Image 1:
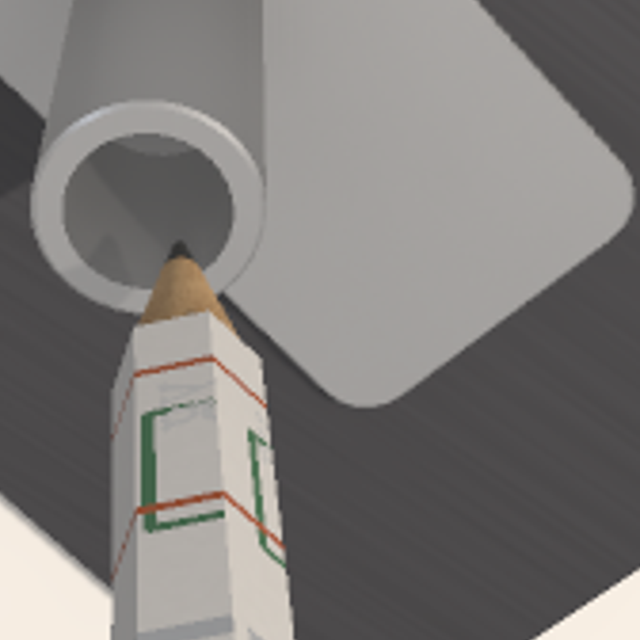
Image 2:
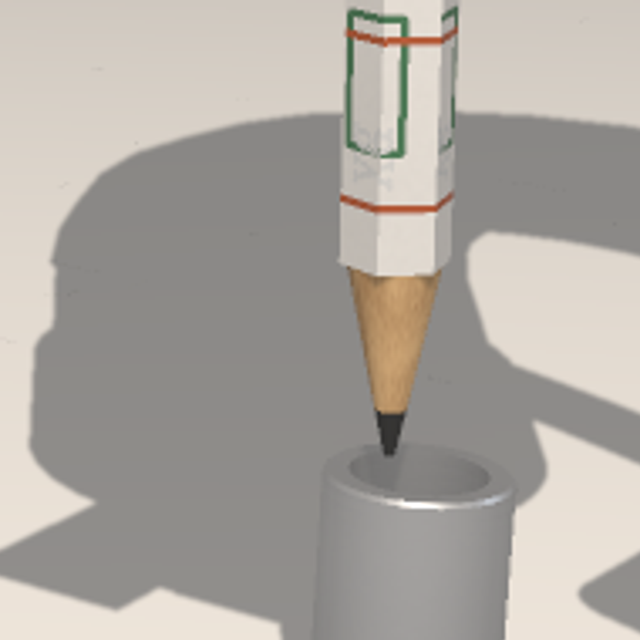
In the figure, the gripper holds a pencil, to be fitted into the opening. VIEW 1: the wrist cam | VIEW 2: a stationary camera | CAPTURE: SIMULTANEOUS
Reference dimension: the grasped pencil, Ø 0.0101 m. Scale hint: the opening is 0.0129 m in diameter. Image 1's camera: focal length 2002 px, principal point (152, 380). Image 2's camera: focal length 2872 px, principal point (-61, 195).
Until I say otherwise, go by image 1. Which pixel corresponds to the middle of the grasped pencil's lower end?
(179, 246)

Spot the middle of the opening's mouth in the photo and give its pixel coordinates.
(147, 212)

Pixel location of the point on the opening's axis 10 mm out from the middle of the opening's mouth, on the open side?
(141, 274)

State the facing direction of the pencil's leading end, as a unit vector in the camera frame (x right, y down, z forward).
[-0.01, -0.51, 0.86]

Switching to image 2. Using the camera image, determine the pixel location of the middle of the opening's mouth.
(419, 472)

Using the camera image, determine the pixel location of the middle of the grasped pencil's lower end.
(389, 455)

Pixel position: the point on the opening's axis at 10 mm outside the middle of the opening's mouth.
(426, 368)

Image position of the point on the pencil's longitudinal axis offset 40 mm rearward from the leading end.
(401, 29)

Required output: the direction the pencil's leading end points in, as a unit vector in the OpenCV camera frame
[0.01, 0.96, 0.27]

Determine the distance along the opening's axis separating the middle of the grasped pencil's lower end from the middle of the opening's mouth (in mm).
1.8 mm

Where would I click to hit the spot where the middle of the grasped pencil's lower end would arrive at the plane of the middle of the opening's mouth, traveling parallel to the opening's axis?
(387, 473)

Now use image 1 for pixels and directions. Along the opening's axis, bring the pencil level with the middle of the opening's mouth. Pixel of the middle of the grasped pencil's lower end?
(180, 236)

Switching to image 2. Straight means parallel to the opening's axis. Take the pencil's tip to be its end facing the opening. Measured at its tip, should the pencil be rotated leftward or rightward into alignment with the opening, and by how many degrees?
Leftward, 2°

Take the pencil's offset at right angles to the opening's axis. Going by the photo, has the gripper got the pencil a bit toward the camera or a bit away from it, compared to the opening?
A bit toward the camera, 1.2 mm.

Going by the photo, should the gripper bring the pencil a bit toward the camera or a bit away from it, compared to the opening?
A bit away from the camera, 1.2 mm.

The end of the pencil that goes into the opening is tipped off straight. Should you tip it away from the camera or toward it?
toward

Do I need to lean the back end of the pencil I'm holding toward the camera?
No.
